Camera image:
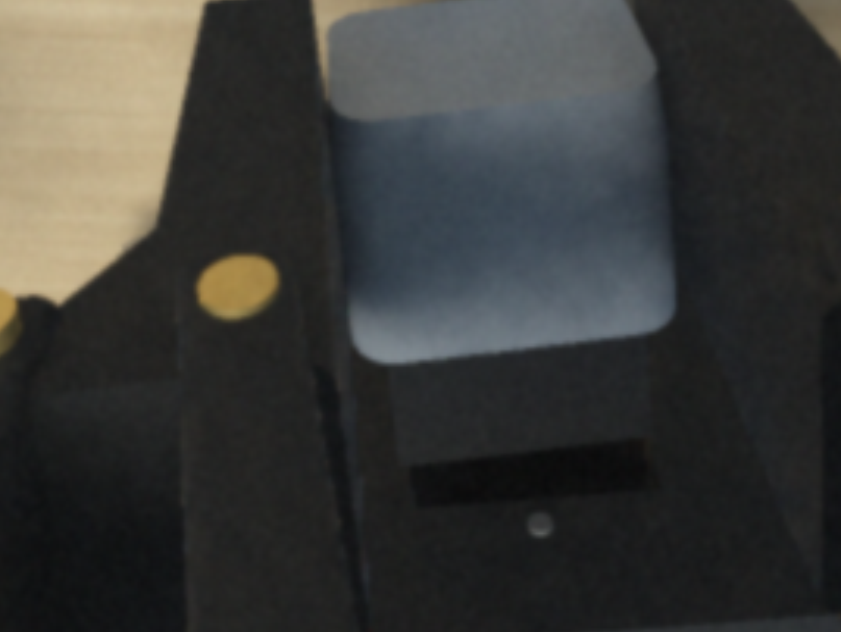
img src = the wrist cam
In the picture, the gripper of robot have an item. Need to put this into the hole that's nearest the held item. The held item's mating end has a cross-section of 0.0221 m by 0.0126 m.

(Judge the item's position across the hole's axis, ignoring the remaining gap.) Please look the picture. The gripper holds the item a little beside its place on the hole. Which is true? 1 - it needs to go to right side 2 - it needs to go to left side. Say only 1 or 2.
1
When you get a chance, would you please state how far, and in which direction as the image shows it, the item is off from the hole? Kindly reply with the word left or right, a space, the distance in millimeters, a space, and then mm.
left 0.9 mm
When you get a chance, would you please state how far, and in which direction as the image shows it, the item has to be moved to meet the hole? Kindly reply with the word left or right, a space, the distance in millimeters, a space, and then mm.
right 0.9 mm
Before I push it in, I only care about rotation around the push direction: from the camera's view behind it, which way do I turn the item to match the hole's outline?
Clockwise
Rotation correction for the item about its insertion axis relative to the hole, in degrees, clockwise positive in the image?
+3
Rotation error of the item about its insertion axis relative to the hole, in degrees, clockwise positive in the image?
-3
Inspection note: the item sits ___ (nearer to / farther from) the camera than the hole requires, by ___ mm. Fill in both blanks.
Nearer to, 2.4 mm
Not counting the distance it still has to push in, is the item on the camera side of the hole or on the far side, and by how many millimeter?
On the camera side, 2.4 mm.
